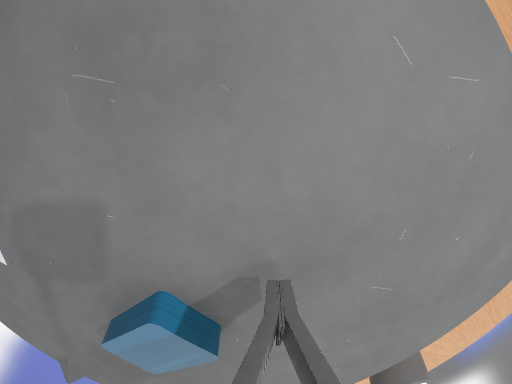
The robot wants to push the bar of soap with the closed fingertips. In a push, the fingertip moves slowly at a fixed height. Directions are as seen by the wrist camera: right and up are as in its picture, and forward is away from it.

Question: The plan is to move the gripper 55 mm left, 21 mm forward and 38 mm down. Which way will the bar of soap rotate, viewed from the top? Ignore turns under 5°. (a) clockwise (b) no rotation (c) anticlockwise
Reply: b

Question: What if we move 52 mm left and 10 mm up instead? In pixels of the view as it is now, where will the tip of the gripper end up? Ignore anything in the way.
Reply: [173, 271]
